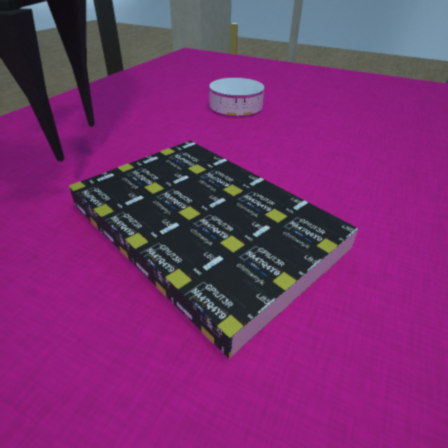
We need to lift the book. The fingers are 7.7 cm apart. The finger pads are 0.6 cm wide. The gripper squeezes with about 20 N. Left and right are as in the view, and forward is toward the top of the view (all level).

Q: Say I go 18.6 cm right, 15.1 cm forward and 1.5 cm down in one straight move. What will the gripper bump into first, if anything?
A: The can
